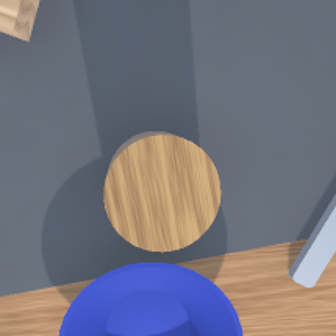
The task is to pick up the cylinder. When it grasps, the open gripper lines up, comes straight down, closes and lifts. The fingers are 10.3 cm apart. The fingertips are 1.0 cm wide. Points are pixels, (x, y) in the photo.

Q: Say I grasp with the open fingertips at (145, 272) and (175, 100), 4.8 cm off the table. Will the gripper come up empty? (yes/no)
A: no
